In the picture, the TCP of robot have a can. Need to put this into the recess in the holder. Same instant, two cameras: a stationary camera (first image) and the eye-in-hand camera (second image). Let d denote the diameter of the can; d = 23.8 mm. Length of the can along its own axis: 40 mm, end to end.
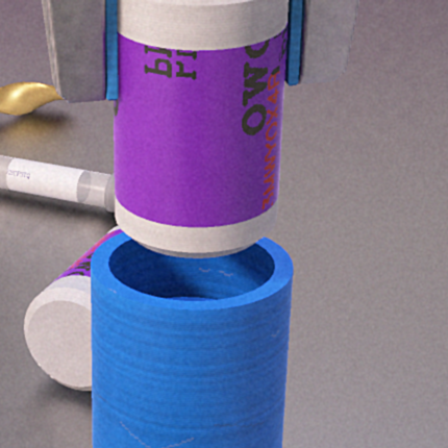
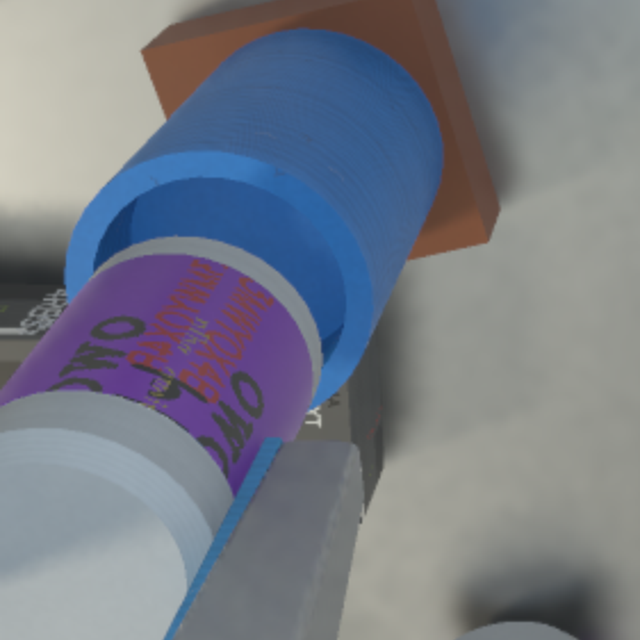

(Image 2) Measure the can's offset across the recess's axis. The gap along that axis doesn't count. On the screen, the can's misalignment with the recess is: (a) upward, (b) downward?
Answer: (b) downward
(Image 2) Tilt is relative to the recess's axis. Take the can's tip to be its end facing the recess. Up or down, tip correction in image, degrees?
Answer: Down 3°
